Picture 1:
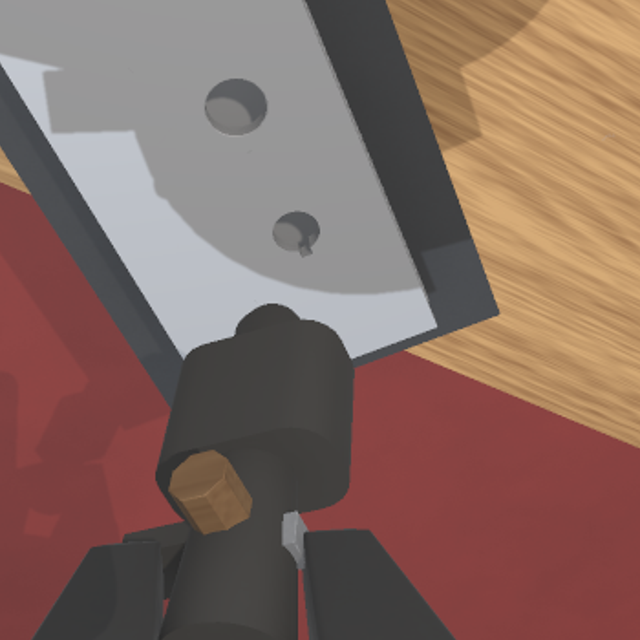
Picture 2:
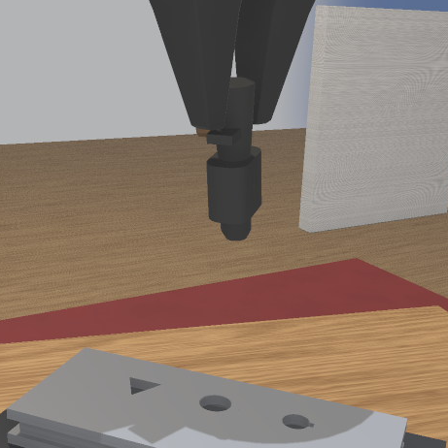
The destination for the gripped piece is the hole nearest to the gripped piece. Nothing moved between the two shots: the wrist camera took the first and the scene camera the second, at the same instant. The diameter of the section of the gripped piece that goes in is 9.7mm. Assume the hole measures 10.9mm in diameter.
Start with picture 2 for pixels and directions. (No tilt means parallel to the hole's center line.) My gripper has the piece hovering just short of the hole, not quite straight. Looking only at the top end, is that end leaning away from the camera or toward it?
Toward the camera.
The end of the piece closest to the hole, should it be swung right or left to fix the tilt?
It should be swung left.
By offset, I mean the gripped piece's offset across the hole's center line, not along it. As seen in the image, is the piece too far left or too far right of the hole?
Too far right
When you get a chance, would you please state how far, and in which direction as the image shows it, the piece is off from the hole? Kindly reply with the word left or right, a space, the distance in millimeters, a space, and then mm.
right 4.0 mm
